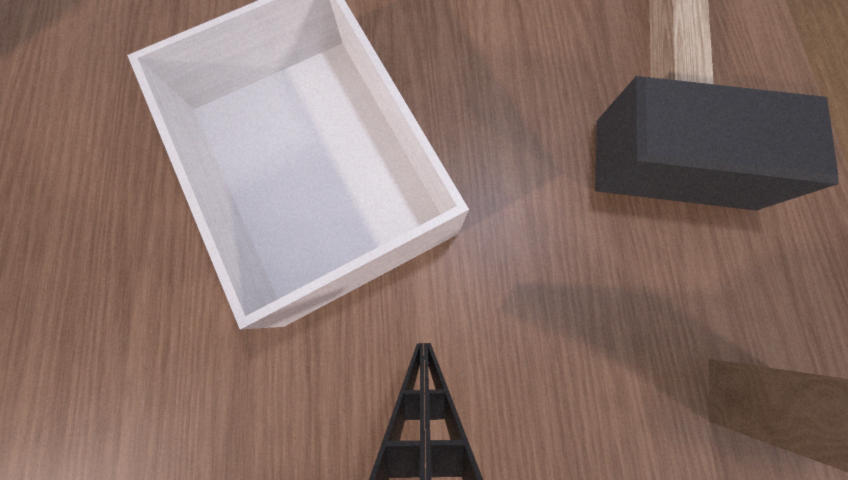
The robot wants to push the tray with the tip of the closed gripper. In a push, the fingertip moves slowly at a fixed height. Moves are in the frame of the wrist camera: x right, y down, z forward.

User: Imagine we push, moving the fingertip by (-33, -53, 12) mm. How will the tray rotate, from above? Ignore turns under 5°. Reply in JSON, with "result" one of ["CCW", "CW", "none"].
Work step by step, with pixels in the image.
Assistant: The push goes from (423, 352) to (354, 234).
In the image, it goes mostly up.
The center of mass is at (309, 157). Projected to the push's height, it's at (295, 137).
The push's line passes through the center of mass.
Pushing up, through the center of mass, slides it with almost no turn.
Answer: {"result": "none"}
